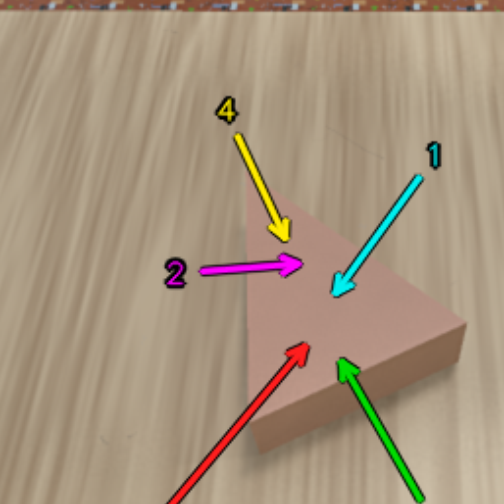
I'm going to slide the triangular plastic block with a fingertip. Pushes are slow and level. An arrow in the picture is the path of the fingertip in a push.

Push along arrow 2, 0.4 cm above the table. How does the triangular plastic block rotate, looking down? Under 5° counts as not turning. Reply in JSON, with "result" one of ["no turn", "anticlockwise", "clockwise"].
{"result": "clockwise"}

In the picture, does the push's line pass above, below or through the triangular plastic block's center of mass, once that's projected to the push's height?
Above it

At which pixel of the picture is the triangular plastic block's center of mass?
[321, 317]

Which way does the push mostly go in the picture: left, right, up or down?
right

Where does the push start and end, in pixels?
From [202, 271] to [298, 263]
